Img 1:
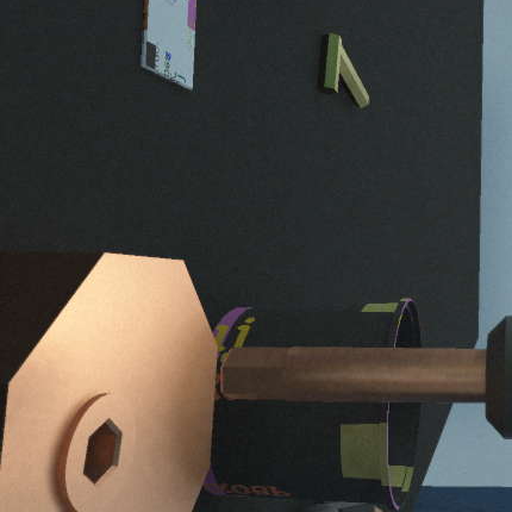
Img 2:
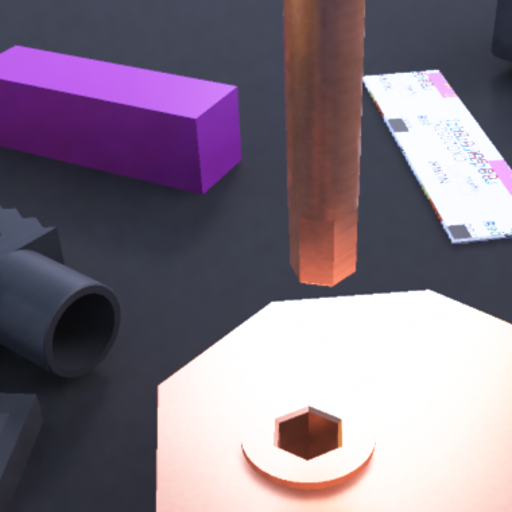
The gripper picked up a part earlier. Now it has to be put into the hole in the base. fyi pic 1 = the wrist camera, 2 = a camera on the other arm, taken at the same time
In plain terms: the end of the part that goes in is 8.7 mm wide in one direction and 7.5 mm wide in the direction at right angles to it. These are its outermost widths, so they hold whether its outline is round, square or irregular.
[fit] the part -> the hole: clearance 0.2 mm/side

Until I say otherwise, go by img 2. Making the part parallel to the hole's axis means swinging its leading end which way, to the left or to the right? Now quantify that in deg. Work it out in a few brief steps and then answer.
Leading end at (322, 270)
30 mm back along its center line: (323, 40)
If it were straight, that would be at (323, 40)
The difference has a component of 0.0 px to the right
At about 9.25 px/mm, that's 0.0 / 9.25 = 0.0 mm
Its back end leans asin(0.0 / 30) = 0° that way
=> 0°
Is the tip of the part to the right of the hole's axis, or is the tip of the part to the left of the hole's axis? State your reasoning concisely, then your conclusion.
Leading end at (322, 270), hole at (308, 432)
Gap along the axis ≈ 17.3 mm
Pushed straight in, it lands at (322, 371)
Its miss has a component of 14.0 px to the right
Scale that way ≈ 7.31 px/mm
Offset = 14.0 / 7.31 = 1.9 mm
=> Right
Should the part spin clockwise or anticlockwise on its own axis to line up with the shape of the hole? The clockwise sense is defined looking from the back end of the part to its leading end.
Clockwise
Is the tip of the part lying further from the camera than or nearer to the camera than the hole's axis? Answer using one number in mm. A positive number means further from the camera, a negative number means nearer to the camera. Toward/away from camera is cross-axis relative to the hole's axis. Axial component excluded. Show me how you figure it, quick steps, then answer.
Img 2: leading end at (322, 270), hole at (308, 432)
Img 1: leading end at (229, 373), hole at (103, 452)
Let g be the gap along the axis, d the offset away from img 2's camera, and s the offset to the right in img 2
s ≈ 1.9 mm
In img 2 it looks 20.9 mm out along the axis: 0.71 g + 0.7 d - 0.01 s = 20.9
In img 1 it looks -12.4 mm across the axis (down is positive): -0.99 d - 0.1 s = -12.4
Solving: g = 17.3 mm, d = 12.3 mm
=> 12.3
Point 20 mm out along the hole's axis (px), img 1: (232, 453)
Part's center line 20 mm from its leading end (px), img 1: (352, 374)
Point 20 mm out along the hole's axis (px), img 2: (307, 310)
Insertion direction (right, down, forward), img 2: [0.03, 0.77, 0.64]
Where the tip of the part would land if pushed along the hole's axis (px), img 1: (122, 371)
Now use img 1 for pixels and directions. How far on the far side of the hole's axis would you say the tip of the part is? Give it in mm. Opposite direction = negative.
1.3
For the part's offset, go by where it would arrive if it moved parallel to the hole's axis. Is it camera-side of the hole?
No.
